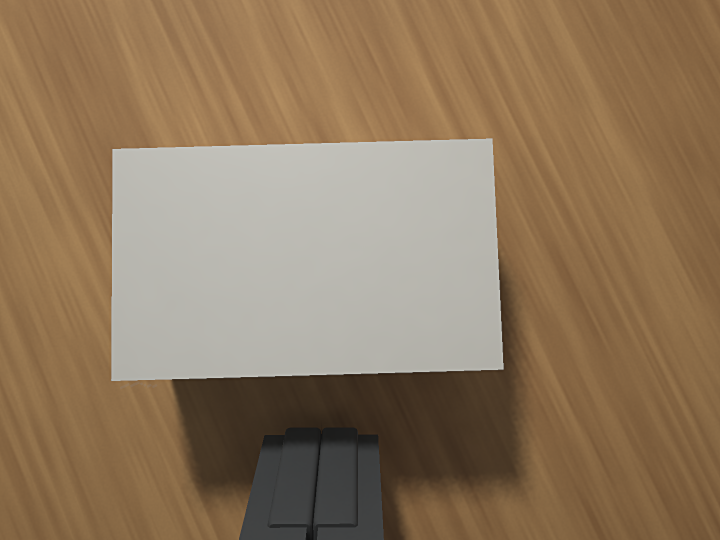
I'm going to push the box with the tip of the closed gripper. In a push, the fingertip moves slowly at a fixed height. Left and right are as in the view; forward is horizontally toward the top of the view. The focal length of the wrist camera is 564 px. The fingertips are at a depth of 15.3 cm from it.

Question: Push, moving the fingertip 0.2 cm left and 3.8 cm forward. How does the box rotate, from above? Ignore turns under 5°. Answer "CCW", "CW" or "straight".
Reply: straight
